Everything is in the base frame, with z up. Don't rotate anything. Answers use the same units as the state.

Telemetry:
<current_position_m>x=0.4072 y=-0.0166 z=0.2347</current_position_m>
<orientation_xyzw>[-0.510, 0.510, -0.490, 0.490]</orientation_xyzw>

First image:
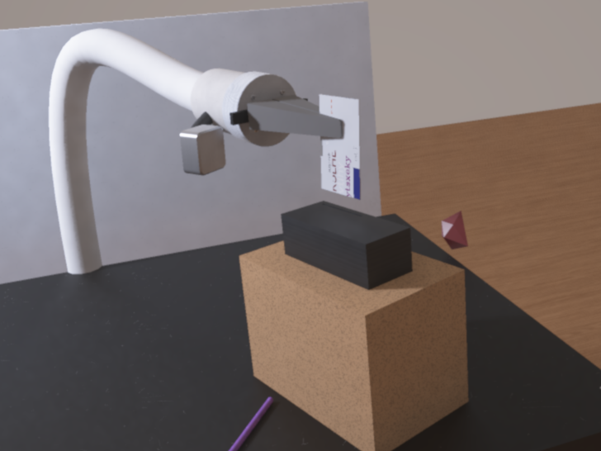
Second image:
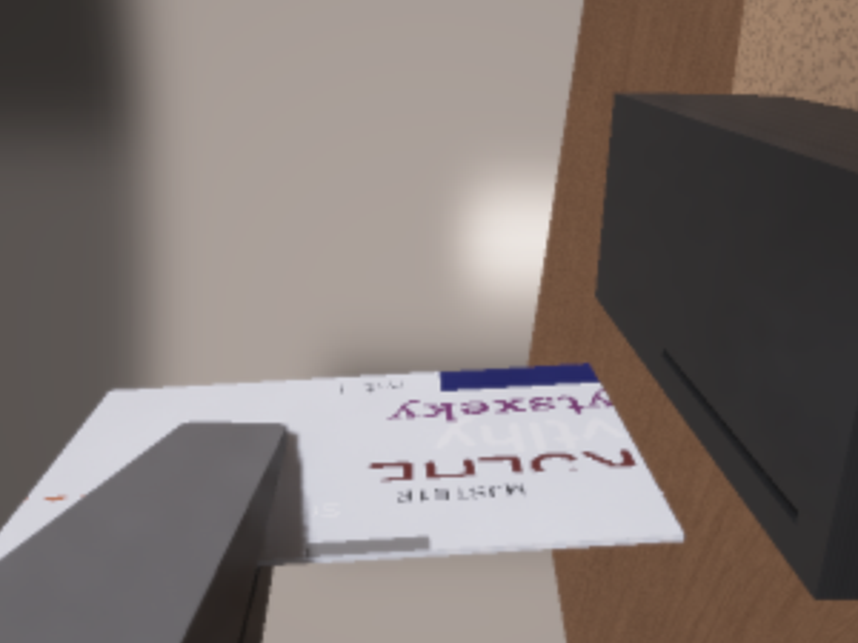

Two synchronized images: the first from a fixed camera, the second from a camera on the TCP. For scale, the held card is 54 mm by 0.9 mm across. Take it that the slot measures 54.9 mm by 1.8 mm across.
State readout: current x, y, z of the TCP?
x=0.4072 y=-0.0166 z=0.2347
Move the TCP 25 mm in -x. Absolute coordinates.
x=0.3822 y=-0.0166 z=0.2347
